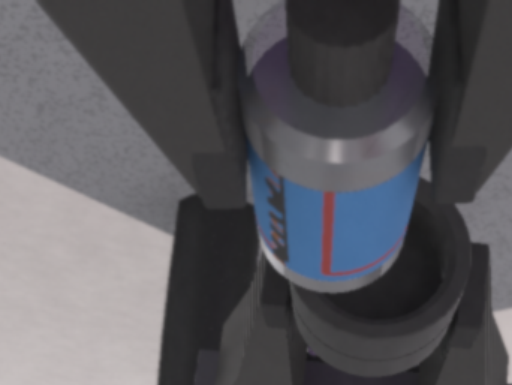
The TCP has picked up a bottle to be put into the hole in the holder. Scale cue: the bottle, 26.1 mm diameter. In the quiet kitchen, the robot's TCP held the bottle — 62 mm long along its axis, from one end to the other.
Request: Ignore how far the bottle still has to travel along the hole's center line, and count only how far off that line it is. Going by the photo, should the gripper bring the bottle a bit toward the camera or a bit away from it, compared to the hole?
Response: A bit away from the camera, 1.9 mm.
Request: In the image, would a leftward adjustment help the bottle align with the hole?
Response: No
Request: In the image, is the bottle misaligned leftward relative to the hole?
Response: Yes
